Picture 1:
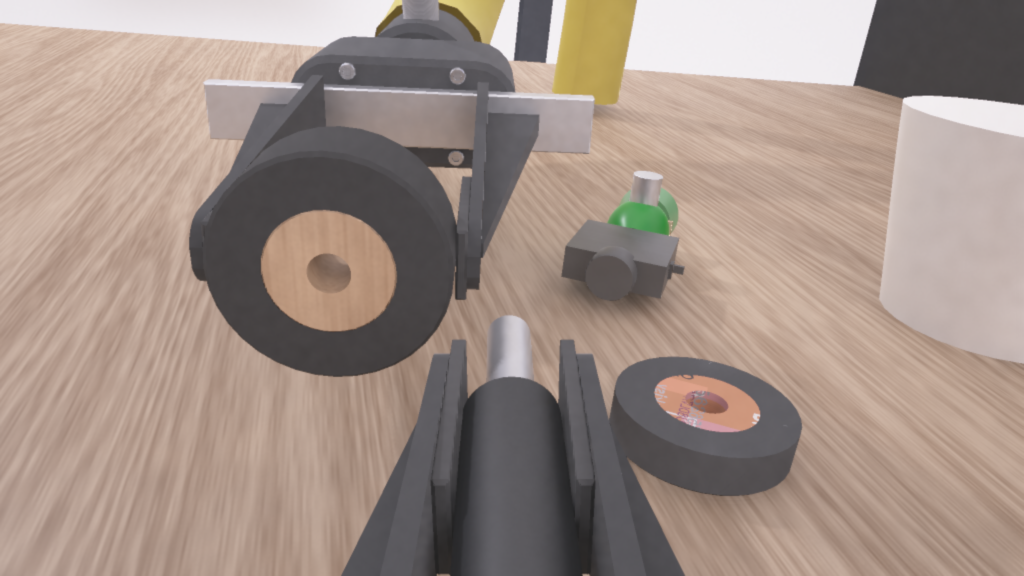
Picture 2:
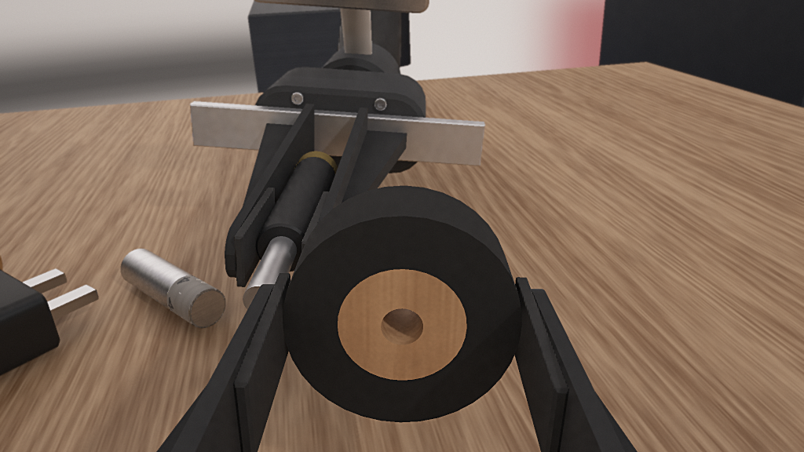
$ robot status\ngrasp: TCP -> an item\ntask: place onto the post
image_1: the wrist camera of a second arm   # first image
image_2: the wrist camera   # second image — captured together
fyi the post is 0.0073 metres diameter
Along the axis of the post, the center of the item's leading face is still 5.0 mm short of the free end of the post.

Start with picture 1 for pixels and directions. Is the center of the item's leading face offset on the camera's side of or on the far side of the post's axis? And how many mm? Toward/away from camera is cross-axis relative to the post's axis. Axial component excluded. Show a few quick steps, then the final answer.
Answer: Picture 1: leading end at [328, 273], post at [508, 334]
Picture 2: leading end at [402, 283], post at [259, 300]
Let g be the gap along the axis, d the offset away from picture 1's camera, and s the offset to the right in picture 1
s ≈ -32.0 mm
In picture 1 it looks 11.3 mm out along the axis: 0.47 g - 0.85 d - 0.23 s = 11.3
In picture 2 it looks -13.9 mm out along the axis: 0.56 g + 0.67 d + 0.48 s = -13.9
Solving: g = 4.9 mm, d = -1.9 mm
So: Camera's side, 1.9 mm
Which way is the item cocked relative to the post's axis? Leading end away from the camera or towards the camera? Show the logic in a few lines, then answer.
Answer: Leading end at [328, 273]
10 mm back along its center line: [339, 250]
If it were straight, that would be at [339, 252]
The difference has a component of 1.5 px towards the camera
At about 5.03 px/mm, that's 1.5 / 5.03 = 0.3 mm
Its back end leans asin(0.3 / 10) = 2° that way, so its leading end points away from the camera
So: Away
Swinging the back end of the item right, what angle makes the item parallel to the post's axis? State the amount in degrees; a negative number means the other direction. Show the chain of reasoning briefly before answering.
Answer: Leading end at [328, 273]
10 mm back along its center line: [339, 250]
If it were straight, that would be at [339, 252]
The difference has a component of 0.8 px left
At about 5.58 px/mm, that's 0.8 / 5.58 = 0.1 mm
Its back end leans asin(0.1 / 10) = 1° that way, so its leading end points right
So: 1
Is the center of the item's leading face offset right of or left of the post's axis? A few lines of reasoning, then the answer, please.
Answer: Leading end at [328, 273], post at [508, 334]
Gap along the axis ≈ 5.0 mm
Pushed straight on, it lands at [322, 285]
Its miss has a component of 192.0 px left
Scale that way ≈ 6.0 px/mm
Offset = 192.0 / 6.0 = 32.0 mm
So: Left
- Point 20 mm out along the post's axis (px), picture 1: [507, 286]
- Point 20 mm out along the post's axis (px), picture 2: [234, 357]
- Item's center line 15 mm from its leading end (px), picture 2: [402, 322]
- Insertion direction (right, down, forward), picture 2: [0.02, -0.41, 0.91]
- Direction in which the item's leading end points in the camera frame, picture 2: [0.01, -0.38, 0.92]
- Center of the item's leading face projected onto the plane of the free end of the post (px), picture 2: [403, 271]
